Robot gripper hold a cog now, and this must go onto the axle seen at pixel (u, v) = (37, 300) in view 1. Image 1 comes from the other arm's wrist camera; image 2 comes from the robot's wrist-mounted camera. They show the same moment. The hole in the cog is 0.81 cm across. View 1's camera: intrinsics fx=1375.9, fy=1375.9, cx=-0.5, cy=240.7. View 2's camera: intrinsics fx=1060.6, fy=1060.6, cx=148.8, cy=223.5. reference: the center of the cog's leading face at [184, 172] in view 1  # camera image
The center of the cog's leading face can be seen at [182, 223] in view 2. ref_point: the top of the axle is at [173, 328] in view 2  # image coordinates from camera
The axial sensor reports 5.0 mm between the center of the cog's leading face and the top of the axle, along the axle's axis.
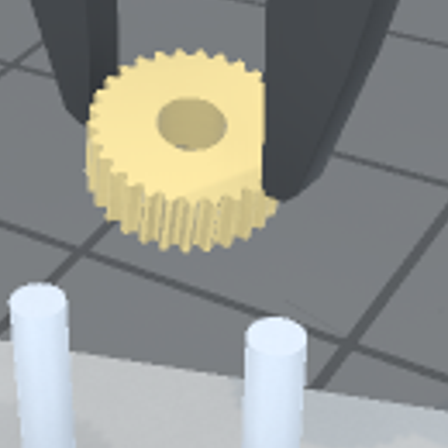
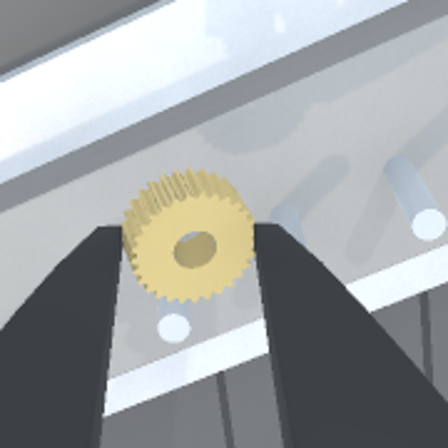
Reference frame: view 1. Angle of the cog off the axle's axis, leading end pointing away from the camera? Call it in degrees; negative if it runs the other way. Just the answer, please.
18
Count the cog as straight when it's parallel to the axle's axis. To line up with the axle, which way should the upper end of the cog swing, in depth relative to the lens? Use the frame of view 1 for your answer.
Away from the lens
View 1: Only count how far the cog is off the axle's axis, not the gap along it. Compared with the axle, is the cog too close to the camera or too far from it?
Too far
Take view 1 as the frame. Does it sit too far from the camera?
Yes.
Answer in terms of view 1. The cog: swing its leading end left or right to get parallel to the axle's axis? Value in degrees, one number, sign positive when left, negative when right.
-4
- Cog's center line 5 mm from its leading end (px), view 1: [188, 145]
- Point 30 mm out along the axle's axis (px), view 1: [19, 66]
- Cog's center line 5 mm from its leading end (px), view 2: [189, 238]
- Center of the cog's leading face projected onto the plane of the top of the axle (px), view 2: [182, 213]
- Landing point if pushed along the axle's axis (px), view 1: [184, 206]
